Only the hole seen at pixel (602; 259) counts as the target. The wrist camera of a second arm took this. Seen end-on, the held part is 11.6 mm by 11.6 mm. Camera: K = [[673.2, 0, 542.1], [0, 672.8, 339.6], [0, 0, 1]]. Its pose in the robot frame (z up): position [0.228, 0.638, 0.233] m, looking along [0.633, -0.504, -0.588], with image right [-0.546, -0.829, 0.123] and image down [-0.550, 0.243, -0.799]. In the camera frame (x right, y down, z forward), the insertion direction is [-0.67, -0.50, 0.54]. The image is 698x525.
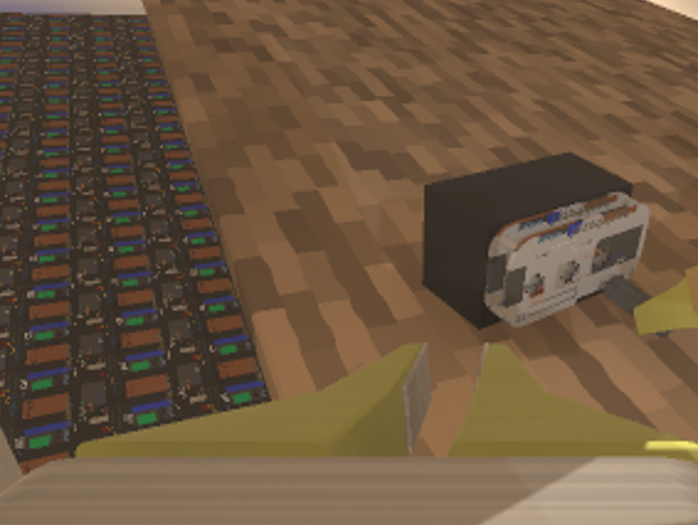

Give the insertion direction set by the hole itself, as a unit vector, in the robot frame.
[0.99, 0.16, 0.00]
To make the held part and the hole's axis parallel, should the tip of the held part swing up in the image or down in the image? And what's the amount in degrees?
down, 3 deg
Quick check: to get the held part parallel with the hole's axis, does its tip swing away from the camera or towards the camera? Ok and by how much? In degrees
Unclear from this view: probably between 9 deg towards and 20 deg away. A closer look or another angle would help.
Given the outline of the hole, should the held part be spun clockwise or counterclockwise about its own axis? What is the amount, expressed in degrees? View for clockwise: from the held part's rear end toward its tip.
Can't tell exactly from this view: somewhere between 9 deg counterclockwise and 56 deg counterclockwise. A closer look or another angle would help.
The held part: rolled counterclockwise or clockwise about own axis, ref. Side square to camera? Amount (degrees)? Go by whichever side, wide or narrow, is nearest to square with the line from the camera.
Hard to tell from this view: somewhere between 4 deg clockwise and 42 deg counterclockwise. I'd look again from closer, or from another side.
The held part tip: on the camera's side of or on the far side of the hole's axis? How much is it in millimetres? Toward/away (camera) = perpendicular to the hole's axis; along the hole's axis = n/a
Unclear from this view: probably between 2.0 mm to the camera's side and 8.0 mm to the far side. I'd look again from closer, or from another side.
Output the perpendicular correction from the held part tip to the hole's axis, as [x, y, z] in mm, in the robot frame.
[0.0, 0.2, 10.5]
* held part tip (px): [612, 285]
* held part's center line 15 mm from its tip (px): [632, 300]
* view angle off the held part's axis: 54 deg
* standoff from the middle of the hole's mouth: 9.0 mm
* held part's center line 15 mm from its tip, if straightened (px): [634, 299]
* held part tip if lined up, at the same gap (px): [615, 267]
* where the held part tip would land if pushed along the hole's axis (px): [599, 277]
